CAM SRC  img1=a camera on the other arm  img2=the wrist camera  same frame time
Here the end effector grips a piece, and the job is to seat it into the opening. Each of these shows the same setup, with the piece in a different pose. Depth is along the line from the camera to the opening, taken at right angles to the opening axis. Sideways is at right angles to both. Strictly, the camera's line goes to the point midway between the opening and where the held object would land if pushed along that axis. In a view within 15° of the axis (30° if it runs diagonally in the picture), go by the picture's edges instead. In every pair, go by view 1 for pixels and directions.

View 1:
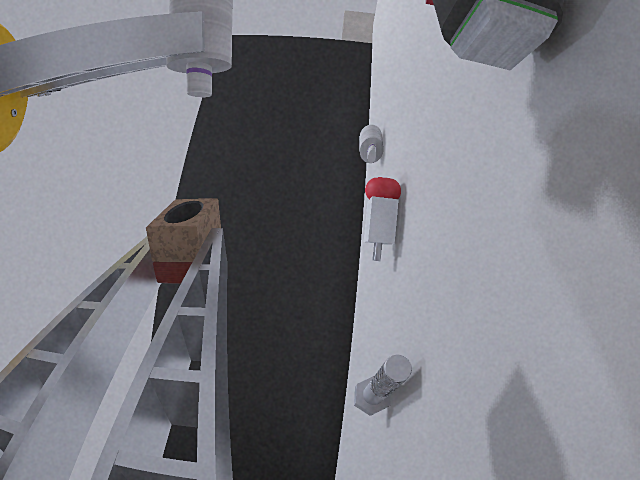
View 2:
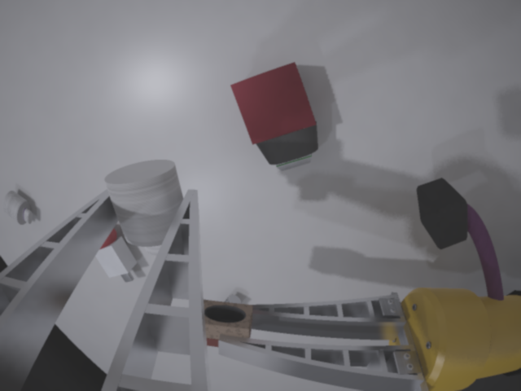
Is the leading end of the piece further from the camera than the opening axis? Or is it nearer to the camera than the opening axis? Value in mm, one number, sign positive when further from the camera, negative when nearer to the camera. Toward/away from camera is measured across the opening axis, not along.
30
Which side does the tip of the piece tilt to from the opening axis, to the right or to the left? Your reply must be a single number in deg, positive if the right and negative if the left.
-3
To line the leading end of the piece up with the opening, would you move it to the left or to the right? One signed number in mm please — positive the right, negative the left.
-11
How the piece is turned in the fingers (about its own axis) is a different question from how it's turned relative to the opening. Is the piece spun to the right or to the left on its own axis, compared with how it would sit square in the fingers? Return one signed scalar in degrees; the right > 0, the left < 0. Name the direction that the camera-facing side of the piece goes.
-7
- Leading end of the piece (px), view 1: (199, 94)
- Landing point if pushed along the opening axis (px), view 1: (206, 188)
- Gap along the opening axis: 44 mm

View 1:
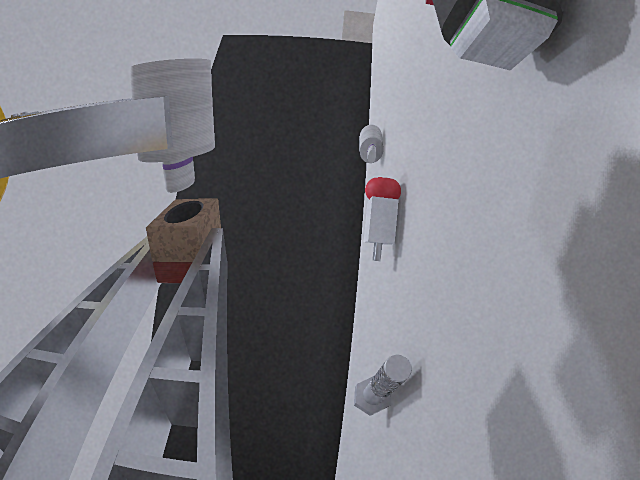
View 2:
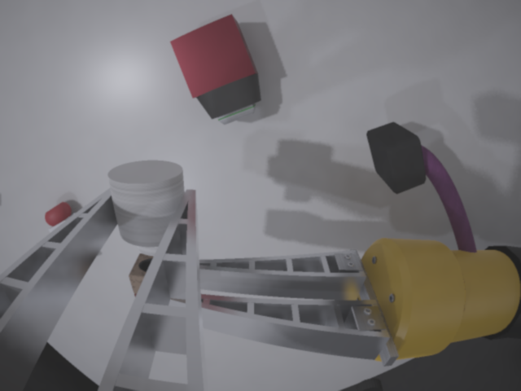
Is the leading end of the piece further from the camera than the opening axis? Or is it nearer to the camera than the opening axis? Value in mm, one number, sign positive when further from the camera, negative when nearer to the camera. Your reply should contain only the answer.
0
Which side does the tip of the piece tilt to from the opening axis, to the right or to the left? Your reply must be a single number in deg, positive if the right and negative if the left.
0
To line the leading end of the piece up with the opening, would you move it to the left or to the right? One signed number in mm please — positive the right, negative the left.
0
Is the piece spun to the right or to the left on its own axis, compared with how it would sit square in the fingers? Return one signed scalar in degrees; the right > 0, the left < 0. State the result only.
0
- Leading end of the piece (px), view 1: (180, 185)
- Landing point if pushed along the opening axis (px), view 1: (184, 211)
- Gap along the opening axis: 11 mm

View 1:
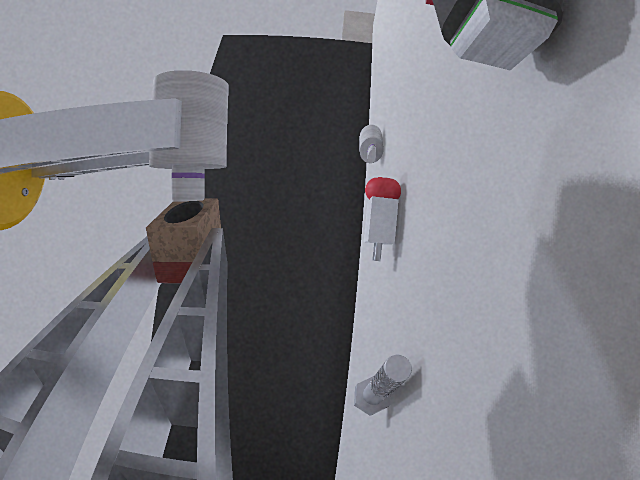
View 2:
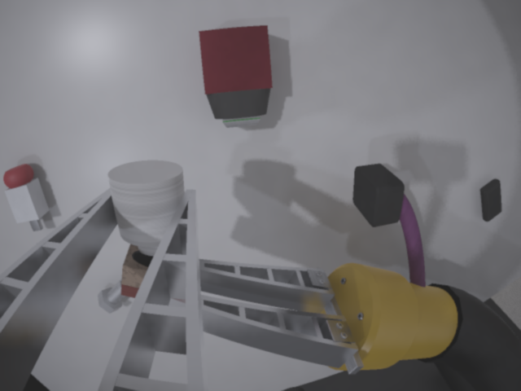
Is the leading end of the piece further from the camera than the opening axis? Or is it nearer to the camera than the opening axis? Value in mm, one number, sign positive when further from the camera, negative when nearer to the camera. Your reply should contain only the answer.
-1
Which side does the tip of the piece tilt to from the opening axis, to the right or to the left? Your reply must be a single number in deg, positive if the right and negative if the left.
-7
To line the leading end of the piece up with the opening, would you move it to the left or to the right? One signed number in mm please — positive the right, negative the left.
-2
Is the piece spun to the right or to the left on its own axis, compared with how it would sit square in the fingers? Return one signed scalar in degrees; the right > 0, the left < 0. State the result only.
0
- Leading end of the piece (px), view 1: (188, 200)
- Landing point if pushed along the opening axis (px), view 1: (190, 211)
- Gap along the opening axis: 4 mm
